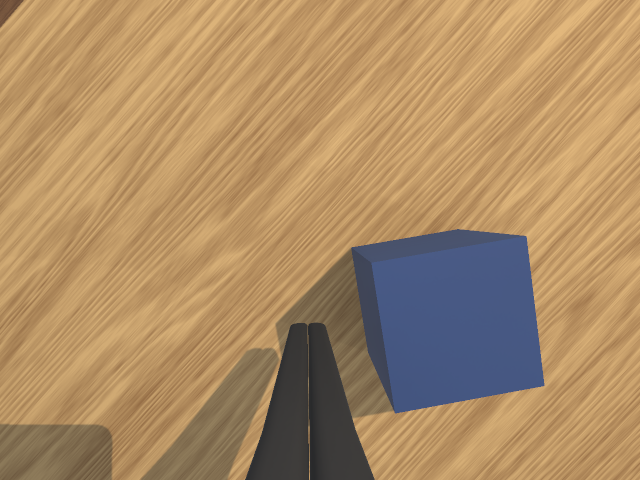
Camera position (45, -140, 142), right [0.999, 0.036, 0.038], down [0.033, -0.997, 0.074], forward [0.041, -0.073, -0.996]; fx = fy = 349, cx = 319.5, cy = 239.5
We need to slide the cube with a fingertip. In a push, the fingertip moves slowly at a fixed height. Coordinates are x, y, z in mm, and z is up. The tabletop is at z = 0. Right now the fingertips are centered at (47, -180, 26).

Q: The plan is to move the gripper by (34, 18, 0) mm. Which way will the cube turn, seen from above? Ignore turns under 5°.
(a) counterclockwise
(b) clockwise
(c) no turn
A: b
